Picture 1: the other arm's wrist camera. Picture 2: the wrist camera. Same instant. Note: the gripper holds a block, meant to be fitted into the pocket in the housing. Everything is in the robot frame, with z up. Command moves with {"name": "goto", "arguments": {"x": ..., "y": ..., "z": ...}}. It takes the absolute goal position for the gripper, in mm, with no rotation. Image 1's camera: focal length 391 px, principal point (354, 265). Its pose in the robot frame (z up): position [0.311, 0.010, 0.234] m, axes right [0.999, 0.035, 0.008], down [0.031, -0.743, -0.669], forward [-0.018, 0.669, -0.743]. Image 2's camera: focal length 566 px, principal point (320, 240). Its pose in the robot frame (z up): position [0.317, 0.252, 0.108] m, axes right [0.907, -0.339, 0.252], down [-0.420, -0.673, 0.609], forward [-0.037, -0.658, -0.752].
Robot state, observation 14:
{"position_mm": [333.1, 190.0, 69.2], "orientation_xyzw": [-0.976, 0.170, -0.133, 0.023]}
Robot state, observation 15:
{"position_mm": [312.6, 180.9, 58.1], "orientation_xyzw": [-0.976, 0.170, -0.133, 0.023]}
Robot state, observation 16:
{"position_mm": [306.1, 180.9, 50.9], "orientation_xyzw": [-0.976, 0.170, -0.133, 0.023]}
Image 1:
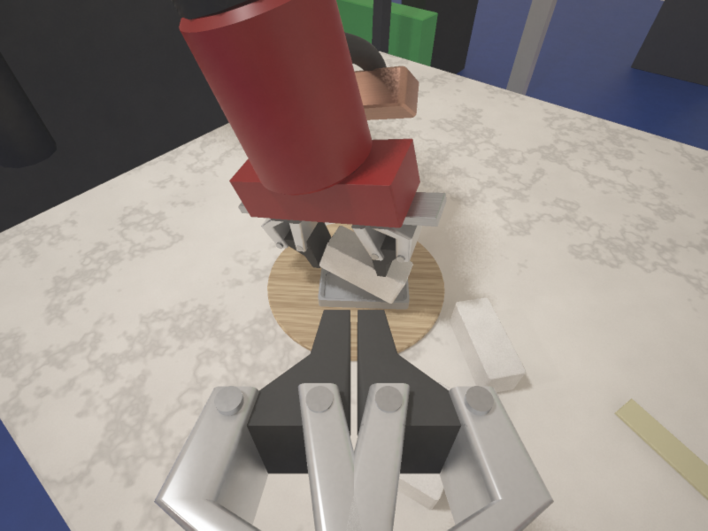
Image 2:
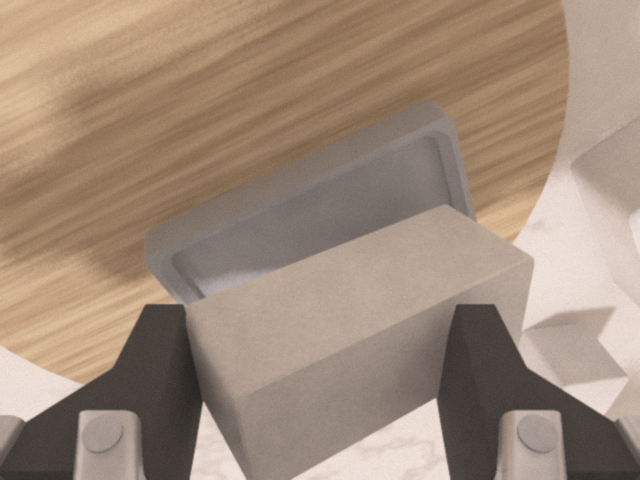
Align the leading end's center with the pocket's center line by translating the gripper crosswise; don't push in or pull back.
{"name": "goto", "arguments": {"x": 308.5, "y": 182.9, "z": 50.9}}

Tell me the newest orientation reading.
[-0.976, 0.170, -0.133, 0.023]
